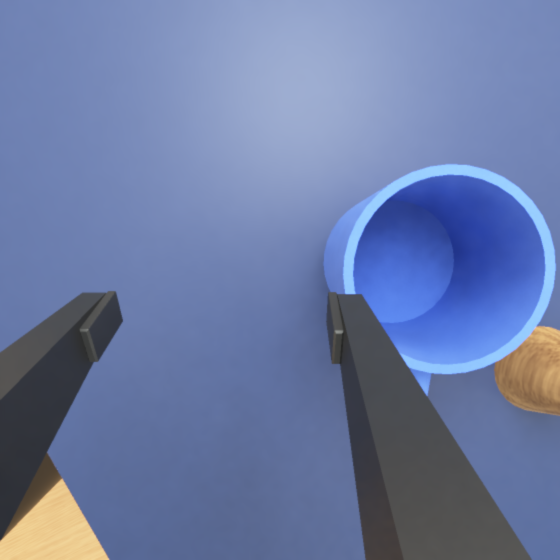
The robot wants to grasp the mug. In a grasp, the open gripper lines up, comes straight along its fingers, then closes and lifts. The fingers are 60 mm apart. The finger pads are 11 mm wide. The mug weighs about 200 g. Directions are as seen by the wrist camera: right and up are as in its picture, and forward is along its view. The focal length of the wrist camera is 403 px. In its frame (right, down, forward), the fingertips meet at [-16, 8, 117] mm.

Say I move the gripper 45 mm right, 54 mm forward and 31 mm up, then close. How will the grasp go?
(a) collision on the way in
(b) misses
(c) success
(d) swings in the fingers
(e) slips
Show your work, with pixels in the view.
Open fingertips: [275, 223] and [418, 223]
Their height above the table: 57 mm
Way in: clear.
The fingers overlap it by 32 mm from their tips.
Width at the pads: 10 mm
Once gripped, the pads press on it about 5° from head-on.
Weight: about 200 g
Center of mass: [406, 277]
The pads can hold that.
Answer: c

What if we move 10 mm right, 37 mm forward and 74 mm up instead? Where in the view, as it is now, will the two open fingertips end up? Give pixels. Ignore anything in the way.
[183, 105] and [341, 104]

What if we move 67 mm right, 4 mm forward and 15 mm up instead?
[346, 254] and [548, 254]

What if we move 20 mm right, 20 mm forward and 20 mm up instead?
[203, 244] and [379, 244]

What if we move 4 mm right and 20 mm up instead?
[134, 237] and [341, 237]
